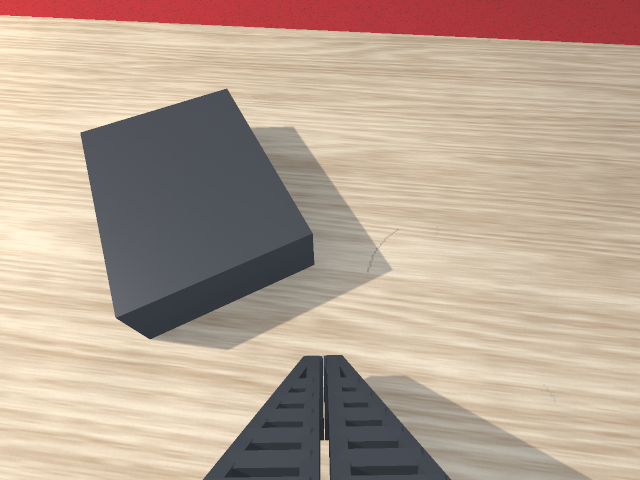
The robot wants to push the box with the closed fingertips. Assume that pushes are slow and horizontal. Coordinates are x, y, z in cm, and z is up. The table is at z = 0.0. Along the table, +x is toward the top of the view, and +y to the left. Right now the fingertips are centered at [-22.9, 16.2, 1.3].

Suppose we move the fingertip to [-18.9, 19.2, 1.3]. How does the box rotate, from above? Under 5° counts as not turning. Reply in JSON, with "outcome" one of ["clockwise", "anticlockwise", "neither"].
{"outcome": "neither"}
